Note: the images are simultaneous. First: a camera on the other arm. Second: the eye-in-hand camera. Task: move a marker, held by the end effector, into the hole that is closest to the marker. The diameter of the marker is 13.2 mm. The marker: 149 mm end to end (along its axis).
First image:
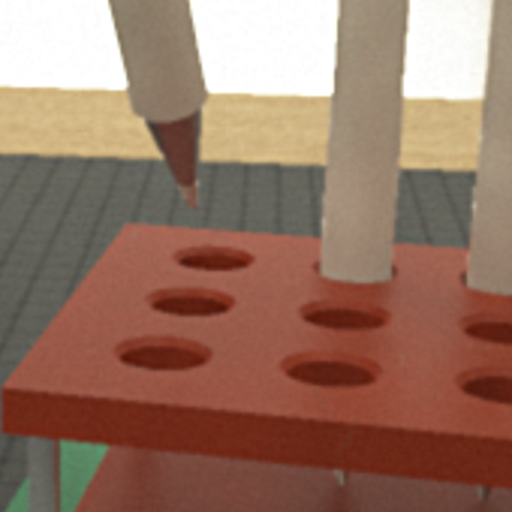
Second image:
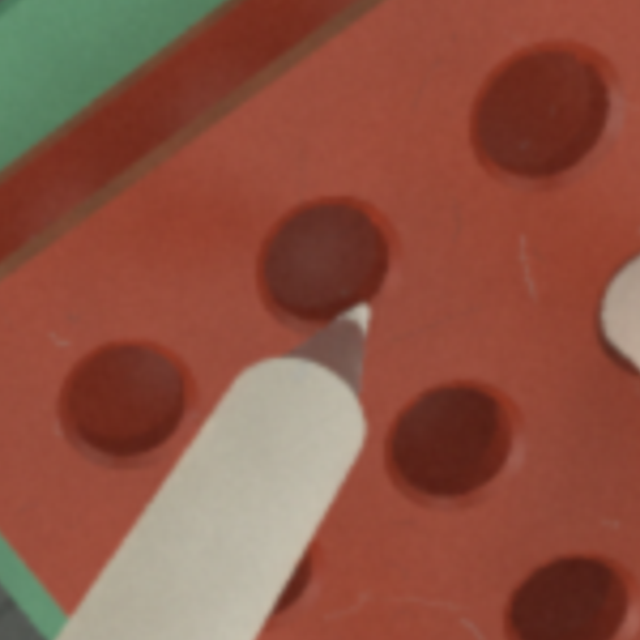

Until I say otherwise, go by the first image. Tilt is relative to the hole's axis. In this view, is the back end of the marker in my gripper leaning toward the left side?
Yes

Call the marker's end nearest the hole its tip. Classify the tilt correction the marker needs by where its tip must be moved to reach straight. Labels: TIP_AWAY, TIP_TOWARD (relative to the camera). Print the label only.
TIP_TOWARD
